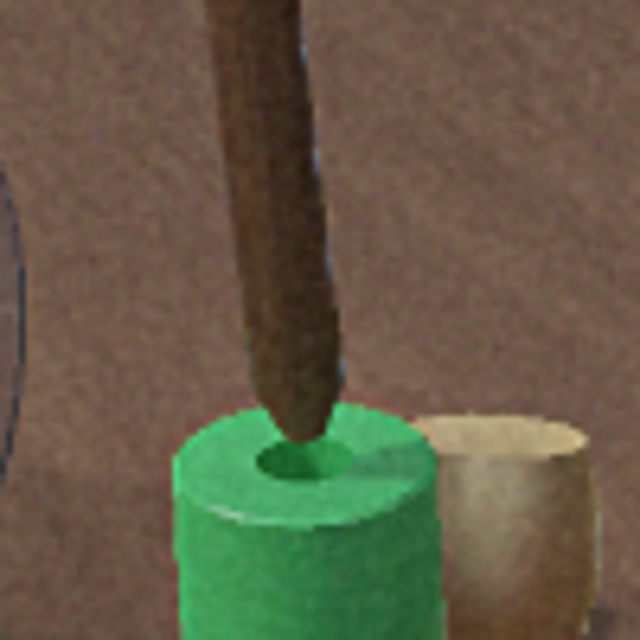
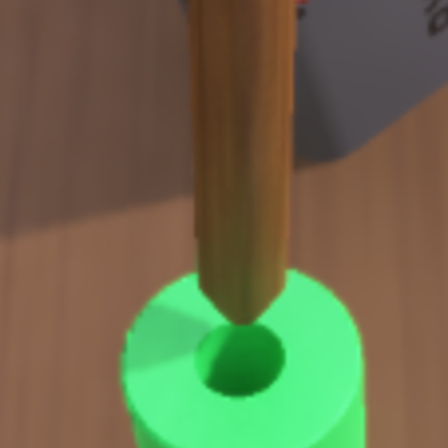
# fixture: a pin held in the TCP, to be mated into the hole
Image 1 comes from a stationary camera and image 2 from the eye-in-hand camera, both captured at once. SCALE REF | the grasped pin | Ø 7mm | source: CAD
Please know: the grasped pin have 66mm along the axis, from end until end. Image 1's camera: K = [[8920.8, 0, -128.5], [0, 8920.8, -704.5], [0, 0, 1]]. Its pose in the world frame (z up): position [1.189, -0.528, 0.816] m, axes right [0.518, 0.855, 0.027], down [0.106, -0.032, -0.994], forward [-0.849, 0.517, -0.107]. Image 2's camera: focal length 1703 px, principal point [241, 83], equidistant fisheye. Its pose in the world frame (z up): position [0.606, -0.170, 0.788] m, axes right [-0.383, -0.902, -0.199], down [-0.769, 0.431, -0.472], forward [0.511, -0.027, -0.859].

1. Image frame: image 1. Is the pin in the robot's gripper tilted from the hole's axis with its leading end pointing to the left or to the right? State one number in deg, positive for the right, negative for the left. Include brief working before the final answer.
Leading end at [304, 432]
30 mm back along its center line: [259, 71]
If it were straight, that would be at [287, 57]
The difference has a component of 28.5 px to the left
At about 13.92 px/mm, that's 28.5 / 13.92 = 2.0 mm
Its back end leans asin(2.0 / 30) = 4° that way, so its leading end points to the right
So: 4
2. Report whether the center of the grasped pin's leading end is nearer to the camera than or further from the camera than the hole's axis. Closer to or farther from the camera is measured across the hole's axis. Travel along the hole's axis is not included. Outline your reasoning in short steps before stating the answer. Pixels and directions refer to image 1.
Image 1: leading end at [304, 432], hole at [305, 460]
Image 2: leading end at [241, 308], hole at [239, 358]
Let g be the gap along the axis, d the offset away from image 1's camera, and s the offset to the right in image 1
s ≈ 0.1 mm
In image 1 it looks 2.0 mm out along the axis: 0.89 g + 0.46 d = 2.0
In image 2 it looks 3.9 mm out along the axis: 0.54 g - 0.8 d + 0.27 s = 3.9
Solving: g = 3.5 mm, d = -2.5 mm
So: nearer
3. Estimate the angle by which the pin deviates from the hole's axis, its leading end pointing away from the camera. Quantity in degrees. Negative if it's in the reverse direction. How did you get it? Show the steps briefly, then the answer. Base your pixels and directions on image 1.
If it were straight, the pin would be seen about 63° from end-on
It's seen about 59° from end-on
Its back end leans 63 - 59 = 4° nearer to the camera, so its leading end points further from the camera
So: 4
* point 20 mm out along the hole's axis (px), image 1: [293, 213]
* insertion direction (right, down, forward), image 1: [0.06, 0.94, 0.33]
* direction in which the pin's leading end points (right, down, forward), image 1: [0.13, 0.91, 0.39]
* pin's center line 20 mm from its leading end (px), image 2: [241, 138]
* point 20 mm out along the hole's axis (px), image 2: [216, 208]
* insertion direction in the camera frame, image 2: [0.08, 0.66, 0.75]
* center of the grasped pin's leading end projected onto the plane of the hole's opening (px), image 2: [245, 333]
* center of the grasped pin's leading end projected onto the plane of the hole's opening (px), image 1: [306, 475]
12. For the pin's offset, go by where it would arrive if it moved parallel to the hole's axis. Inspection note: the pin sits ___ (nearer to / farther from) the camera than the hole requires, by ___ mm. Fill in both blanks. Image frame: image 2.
Farther from, 2.4 mm
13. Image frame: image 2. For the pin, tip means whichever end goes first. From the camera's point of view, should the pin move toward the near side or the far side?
Toward the near side.
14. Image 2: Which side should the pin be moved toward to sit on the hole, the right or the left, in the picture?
left
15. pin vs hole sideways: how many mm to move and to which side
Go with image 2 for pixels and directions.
0.7 mm, left
